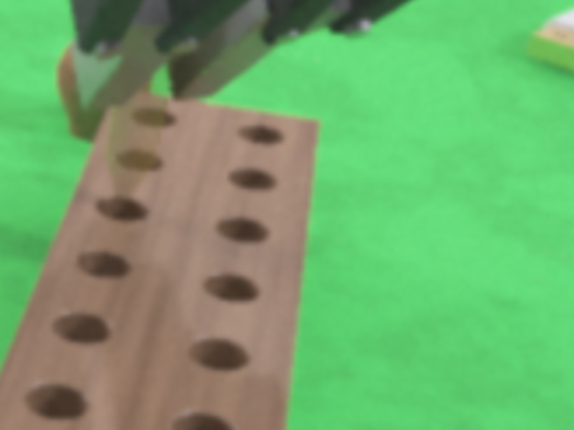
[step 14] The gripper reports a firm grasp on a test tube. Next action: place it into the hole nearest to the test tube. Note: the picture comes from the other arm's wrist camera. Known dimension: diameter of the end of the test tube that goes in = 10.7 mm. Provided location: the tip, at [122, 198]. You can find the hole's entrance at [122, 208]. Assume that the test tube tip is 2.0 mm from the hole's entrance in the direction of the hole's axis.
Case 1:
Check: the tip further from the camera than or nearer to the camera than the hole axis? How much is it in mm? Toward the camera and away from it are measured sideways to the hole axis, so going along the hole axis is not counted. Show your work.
Tip at [122, 198], hole at [122, 208]
Gap along the axis ≈ 2.0 mm
Pushed straight in, it lands at [121, 206]
Its miss has a component of 1.6 px further from the camera
Scale that way ≈ 2.08 px/mm
Offset = 1.6 / 2.08 = 0.8 mm
=> further, 0.8 mm
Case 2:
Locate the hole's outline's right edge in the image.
[148, 212]
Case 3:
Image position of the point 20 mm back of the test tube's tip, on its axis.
[139, 109]
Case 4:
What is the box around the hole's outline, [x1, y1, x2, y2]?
[96, 196, 148, 220]
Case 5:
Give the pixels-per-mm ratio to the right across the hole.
4.6
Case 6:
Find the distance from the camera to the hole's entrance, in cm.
30.8 cm
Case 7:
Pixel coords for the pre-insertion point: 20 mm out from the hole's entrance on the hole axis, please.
[139, 120]
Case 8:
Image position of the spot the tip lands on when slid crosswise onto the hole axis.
[124, 200]
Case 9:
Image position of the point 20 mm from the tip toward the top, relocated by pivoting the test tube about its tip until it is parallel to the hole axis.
[139, 109]
